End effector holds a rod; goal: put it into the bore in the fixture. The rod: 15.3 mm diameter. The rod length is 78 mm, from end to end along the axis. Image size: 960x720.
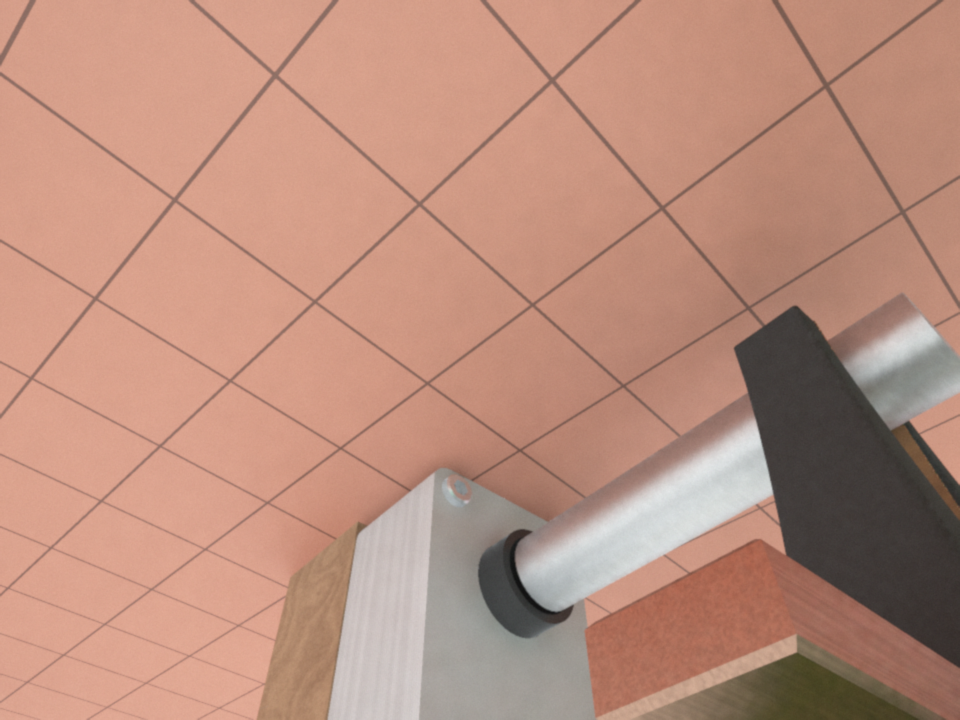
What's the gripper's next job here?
It's lined up and straight, so guide it straight in.

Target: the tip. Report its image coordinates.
(544, 572)

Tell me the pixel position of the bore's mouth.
(539, 574)

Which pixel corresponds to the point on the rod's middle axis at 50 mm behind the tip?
(764, 440)

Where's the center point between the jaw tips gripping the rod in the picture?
(811, 367)

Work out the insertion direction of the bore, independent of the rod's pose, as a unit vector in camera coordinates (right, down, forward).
[-0.65, 0.58, 0.50]

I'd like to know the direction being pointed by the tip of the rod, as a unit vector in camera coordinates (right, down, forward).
[-0.65, 0.57, 0.50]

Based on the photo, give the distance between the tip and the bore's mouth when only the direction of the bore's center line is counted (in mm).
1.3 mm

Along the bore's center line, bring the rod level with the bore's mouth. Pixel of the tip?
(539, 575)

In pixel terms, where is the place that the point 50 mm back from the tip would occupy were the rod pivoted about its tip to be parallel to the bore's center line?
(763, 440)
